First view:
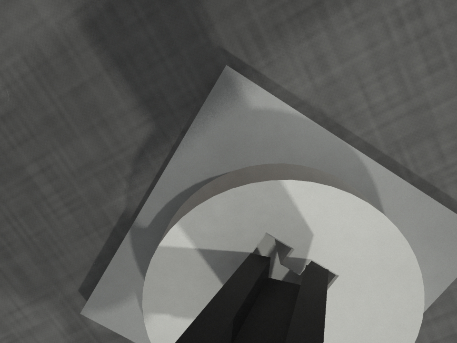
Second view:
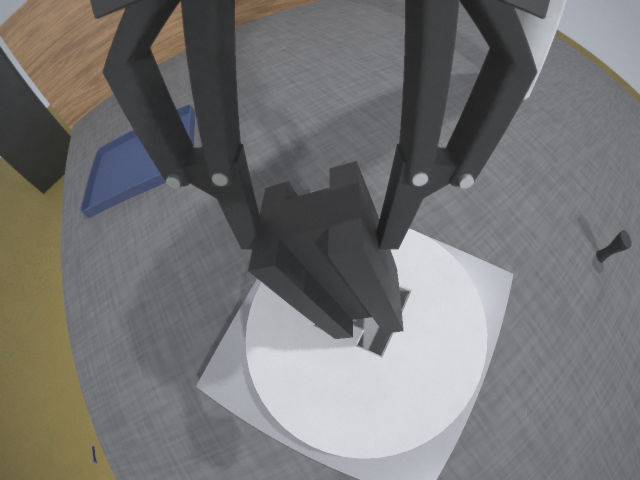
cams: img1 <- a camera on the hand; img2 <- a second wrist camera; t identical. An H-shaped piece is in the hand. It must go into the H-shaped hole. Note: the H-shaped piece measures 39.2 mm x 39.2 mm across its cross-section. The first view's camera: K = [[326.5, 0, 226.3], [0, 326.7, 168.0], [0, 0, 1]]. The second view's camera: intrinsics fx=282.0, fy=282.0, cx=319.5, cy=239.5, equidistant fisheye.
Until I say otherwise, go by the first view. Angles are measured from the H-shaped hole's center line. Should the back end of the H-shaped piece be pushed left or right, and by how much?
Right, 13.7°
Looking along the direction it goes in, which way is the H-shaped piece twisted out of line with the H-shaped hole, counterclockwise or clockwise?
It's twisted 27.9° counterclockwise out of line.
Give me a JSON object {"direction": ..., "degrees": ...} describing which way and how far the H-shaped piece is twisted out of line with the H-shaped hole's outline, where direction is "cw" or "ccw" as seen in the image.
{"direction": "ccw", "degrees": 27.9}
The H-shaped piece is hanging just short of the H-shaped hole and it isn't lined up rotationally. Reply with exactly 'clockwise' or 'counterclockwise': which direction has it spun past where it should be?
counterclockwise
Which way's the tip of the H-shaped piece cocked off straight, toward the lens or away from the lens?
Away
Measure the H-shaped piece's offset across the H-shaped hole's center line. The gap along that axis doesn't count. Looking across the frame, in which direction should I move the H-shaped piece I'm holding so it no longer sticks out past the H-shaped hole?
To the left.
